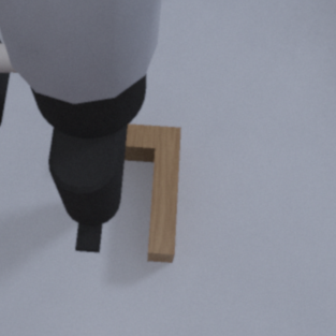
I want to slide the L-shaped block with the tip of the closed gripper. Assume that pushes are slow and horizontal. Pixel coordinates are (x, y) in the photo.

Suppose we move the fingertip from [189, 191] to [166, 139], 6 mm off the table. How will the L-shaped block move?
It slides, and turns counterclockwise by about 10° (seen from above).
